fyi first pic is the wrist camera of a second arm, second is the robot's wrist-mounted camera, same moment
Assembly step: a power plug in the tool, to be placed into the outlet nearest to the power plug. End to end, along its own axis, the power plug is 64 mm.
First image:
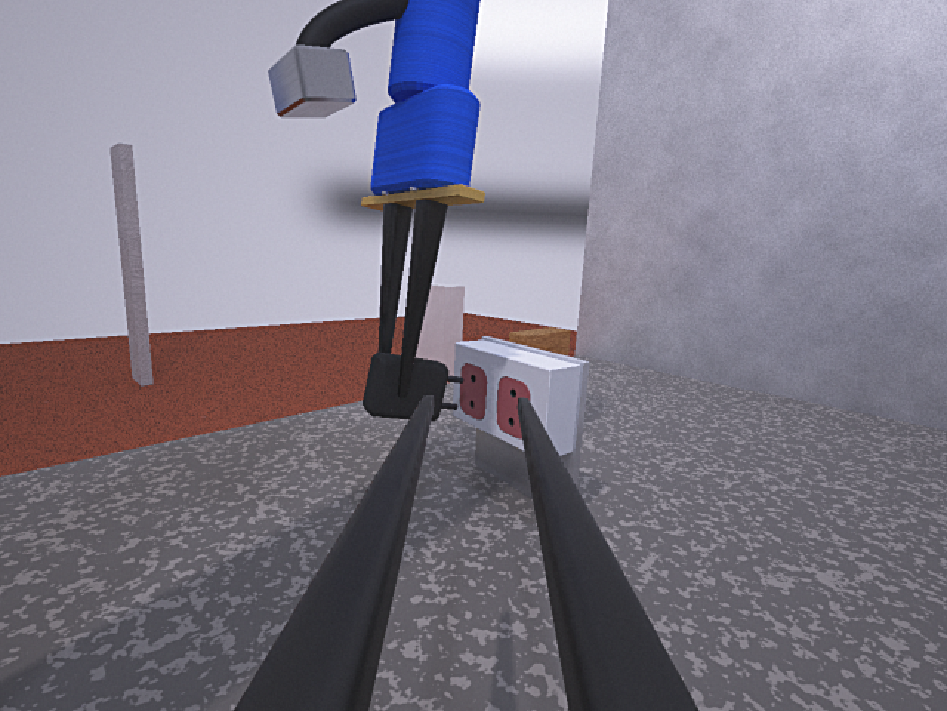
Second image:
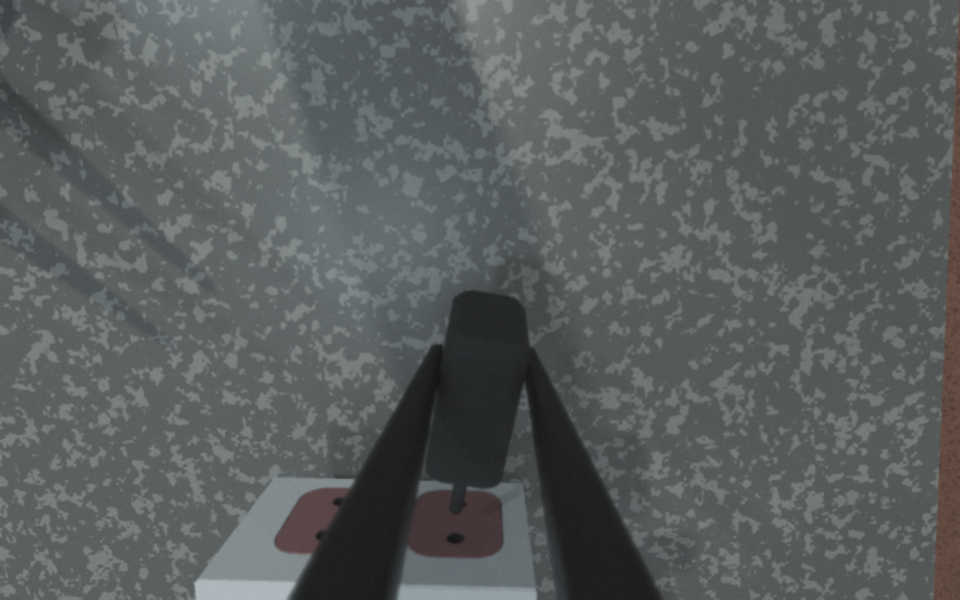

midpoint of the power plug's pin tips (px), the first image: [459, 393]
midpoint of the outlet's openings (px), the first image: [472, 391]
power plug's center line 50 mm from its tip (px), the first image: [392, 385]
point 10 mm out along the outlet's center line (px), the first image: [461, 393]
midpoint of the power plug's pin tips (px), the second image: [457, 488]
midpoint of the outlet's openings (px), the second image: [457, 520]
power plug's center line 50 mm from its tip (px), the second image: [482, 357]
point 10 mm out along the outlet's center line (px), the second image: [457, 492]
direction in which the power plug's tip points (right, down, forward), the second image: [-0.16, 0.91, 0.38]
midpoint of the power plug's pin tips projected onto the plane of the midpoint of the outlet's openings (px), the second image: [457, 520]
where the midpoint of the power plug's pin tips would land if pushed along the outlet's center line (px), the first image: [472, 391]

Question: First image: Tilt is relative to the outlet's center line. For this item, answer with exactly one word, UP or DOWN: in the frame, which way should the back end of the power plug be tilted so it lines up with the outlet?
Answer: DOWN

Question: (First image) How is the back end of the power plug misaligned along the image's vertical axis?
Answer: Tilted up

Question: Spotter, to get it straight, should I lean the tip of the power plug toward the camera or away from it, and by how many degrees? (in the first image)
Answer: Away from the camera, 4°

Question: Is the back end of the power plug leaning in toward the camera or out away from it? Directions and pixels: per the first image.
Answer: away

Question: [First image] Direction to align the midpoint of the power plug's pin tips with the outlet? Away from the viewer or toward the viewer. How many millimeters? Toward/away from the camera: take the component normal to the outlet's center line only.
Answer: 0.0 mm

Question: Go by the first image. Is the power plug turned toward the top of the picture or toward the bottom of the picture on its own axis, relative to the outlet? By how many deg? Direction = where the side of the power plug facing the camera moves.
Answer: 0°

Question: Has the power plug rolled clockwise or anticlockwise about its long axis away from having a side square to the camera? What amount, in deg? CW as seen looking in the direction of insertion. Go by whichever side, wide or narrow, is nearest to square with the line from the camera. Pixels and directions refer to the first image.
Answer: clockwise, 11°
